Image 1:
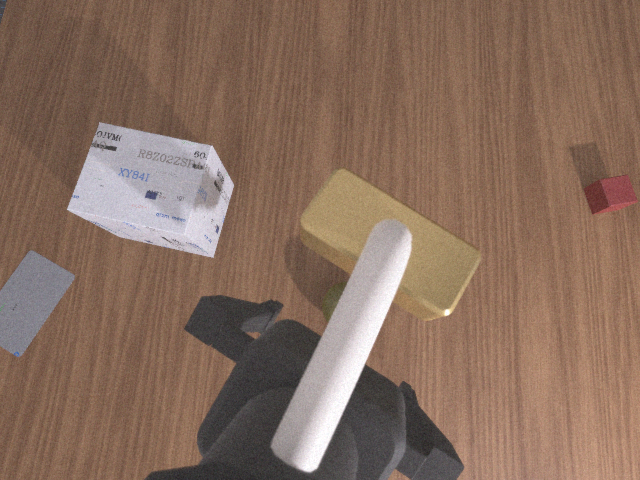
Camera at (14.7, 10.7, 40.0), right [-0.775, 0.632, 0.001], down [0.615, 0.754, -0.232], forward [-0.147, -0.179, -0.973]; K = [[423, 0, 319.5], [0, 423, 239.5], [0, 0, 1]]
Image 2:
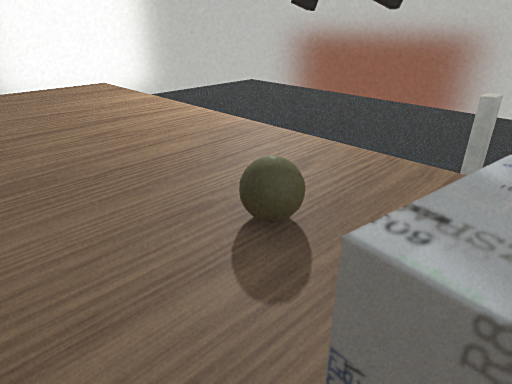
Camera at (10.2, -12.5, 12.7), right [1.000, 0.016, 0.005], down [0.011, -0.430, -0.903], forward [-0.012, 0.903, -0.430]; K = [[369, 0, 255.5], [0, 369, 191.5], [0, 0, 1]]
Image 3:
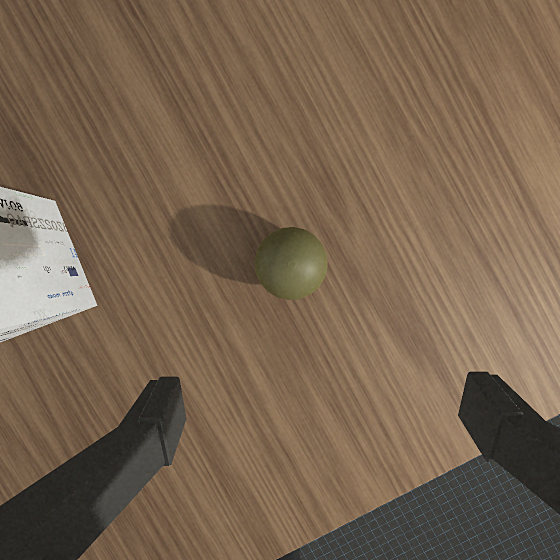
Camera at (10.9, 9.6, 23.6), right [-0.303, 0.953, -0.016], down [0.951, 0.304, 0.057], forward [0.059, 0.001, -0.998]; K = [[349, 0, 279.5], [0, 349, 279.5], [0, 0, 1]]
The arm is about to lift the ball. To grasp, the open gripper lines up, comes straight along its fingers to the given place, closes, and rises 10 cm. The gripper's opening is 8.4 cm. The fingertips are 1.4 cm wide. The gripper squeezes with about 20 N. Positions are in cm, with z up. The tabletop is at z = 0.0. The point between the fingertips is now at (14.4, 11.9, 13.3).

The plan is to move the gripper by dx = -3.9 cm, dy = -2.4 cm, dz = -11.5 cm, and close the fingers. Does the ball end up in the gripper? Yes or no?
Yes
